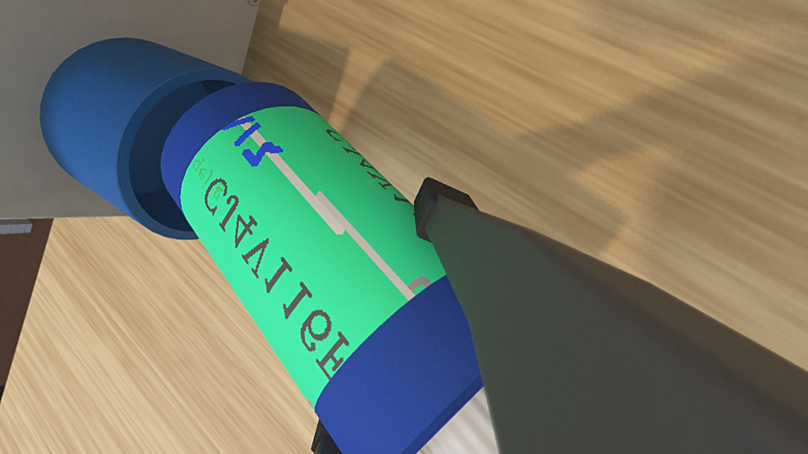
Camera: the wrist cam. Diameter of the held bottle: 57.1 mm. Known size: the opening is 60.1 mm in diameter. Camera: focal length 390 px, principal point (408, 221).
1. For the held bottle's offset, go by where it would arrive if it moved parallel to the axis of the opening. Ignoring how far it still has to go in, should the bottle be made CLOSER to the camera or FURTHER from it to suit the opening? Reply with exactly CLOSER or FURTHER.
FURTHER
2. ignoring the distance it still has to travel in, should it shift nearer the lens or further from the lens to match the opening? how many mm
further from the lens, 2.3 mm
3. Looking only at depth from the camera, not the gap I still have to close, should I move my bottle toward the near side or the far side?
Toward the far side.
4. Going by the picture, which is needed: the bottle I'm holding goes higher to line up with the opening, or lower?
lower
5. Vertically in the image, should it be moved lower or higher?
Lower
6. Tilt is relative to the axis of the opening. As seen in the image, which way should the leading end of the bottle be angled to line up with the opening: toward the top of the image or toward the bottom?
bottom
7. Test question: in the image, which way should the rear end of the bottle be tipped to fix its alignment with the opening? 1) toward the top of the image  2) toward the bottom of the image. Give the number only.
1
